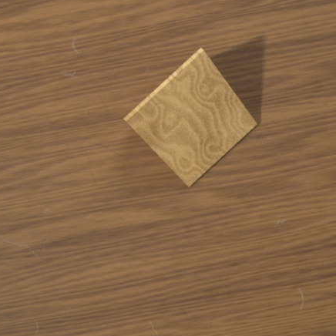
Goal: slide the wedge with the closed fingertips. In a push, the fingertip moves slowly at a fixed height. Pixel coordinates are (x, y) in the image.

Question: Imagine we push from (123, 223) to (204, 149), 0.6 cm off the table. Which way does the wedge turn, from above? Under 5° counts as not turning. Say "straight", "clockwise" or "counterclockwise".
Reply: counterclockwise
